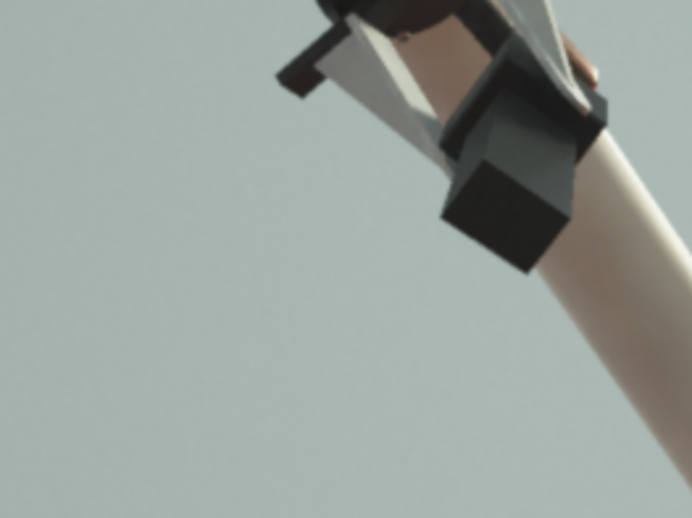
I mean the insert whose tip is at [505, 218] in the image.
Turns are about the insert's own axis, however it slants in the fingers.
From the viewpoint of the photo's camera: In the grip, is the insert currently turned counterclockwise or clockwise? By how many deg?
Counterclockwise, 13°
